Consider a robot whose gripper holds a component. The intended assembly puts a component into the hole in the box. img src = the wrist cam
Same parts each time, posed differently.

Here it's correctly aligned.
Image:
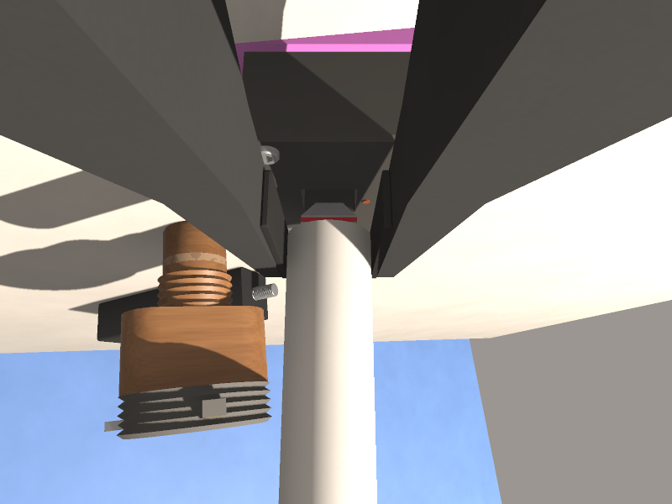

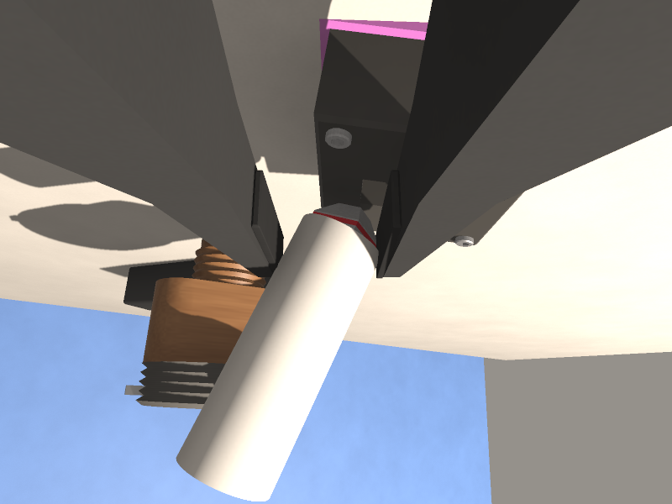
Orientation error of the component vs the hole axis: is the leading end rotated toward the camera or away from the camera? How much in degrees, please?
0 degrees
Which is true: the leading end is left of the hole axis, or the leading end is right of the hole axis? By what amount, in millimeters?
Left, 8.6 mm
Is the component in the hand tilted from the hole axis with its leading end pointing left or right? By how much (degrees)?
Right, 17 degrees
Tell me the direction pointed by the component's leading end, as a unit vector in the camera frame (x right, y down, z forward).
[0.43, -0.86, 0.26]
